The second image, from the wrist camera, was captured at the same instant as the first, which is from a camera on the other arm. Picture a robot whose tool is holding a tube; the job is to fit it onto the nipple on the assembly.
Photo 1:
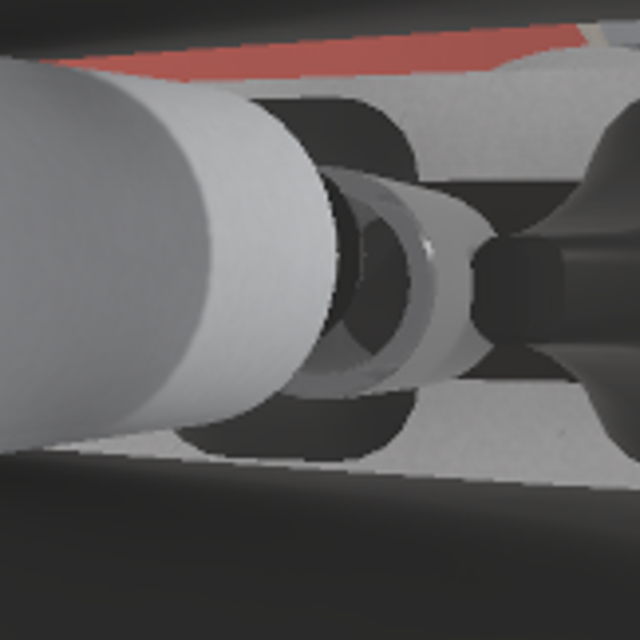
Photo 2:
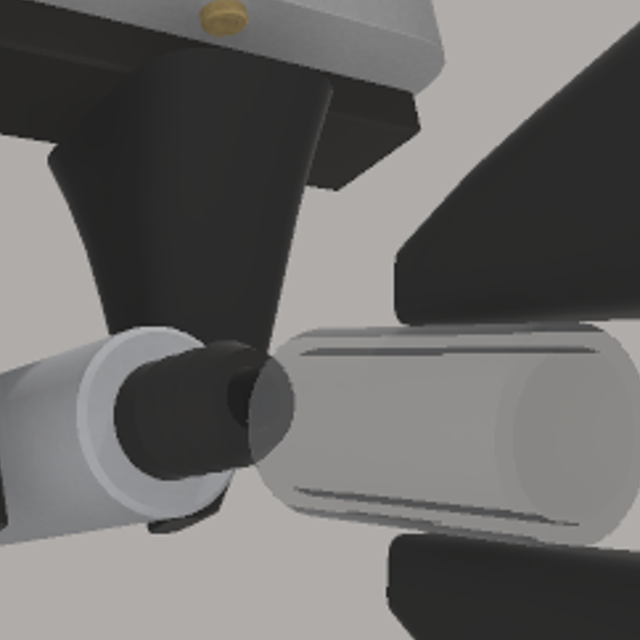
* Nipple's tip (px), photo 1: (293, 255)
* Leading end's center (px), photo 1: (318, 282)
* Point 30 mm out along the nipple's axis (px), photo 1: (490, 255)
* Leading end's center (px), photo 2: (323, 422)
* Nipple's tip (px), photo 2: (254, 398)
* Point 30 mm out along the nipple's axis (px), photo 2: (528, 330)
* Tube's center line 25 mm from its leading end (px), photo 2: (576, 436)
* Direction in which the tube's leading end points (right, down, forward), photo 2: [-0.68, -0.01, 0.73]
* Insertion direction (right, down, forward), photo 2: [-0.69, 0.15, 0.70]
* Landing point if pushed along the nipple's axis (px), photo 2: (239, 440)
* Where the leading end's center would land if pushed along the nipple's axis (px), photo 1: (237, 284)
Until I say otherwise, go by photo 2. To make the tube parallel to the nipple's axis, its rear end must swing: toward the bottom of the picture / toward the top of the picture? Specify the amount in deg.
Up, 9 degrees
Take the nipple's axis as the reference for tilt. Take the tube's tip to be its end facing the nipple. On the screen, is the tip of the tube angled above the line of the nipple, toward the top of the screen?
Yes
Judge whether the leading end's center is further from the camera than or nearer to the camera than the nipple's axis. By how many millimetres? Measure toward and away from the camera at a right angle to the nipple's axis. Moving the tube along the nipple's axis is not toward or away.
Nearer, 2.3 mm
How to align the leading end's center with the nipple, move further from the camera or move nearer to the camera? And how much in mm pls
Further, 2.3 mm
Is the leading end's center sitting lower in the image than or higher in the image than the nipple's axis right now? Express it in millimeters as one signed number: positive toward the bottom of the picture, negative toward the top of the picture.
2.9
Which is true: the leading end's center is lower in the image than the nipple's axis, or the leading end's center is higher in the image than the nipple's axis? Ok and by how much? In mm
Lower, 2.9 mm
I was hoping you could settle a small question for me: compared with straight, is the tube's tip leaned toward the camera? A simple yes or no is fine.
No
